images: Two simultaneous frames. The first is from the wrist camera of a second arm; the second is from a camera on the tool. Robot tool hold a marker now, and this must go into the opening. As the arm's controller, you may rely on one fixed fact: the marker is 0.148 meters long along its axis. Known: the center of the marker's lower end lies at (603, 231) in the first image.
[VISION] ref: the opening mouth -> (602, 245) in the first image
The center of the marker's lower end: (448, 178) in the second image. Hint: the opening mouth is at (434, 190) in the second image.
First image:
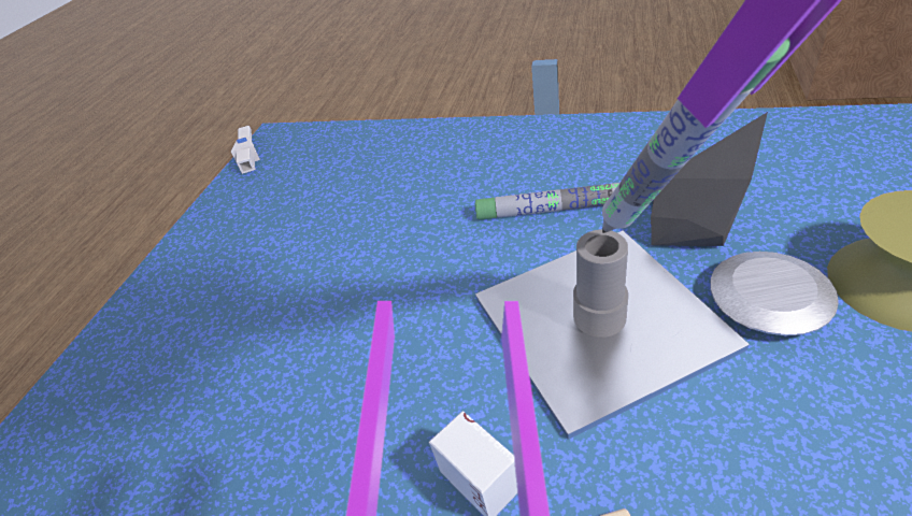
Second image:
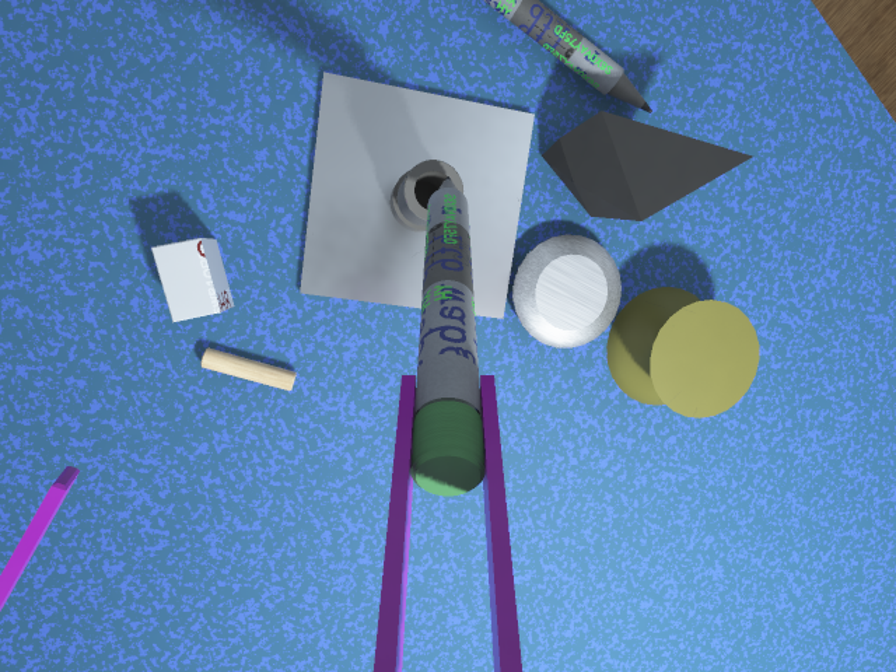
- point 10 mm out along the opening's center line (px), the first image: (602, 230)
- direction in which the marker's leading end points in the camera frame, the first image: [0.01, 0.28, 0.96]
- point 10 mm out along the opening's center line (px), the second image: (437, 188)
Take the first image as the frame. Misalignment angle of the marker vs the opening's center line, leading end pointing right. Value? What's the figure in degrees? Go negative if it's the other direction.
-14
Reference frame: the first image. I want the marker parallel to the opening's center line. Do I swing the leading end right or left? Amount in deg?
right, 14°
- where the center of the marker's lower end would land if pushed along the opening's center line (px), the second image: (446, 179)
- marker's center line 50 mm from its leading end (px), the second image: (448, 237)
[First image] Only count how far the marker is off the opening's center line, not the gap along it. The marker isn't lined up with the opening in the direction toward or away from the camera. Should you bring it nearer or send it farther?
Nearer
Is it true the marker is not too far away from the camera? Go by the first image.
No
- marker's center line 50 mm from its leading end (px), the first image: (634, 192)
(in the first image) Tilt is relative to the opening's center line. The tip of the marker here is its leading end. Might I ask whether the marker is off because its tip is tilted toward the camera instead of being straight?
No
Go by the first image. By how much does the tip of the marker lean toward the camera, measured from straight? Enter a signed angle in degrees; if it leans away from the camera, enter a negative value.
-29°
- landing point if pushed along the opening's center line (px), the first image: (603, 235)
